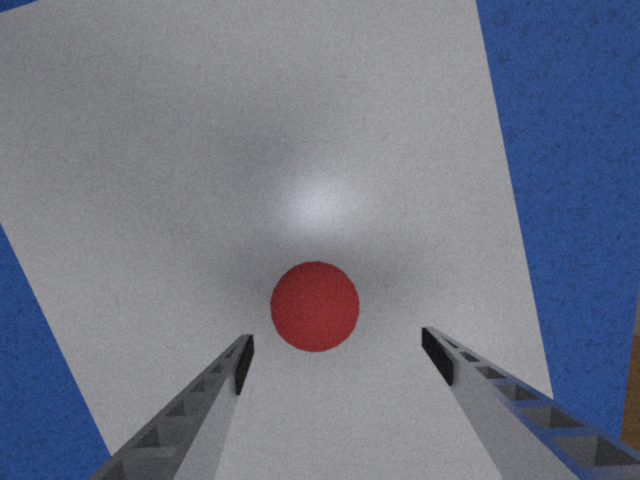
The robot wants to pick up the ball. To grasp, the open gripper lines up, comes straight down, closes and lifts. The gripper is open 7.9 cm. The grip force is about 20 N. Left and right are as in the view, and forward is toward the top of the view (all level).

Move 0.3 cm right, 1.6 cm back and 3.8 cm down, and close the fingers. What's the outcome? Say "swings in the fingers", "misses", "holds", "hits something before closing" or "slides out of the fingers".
slides out of the fingers
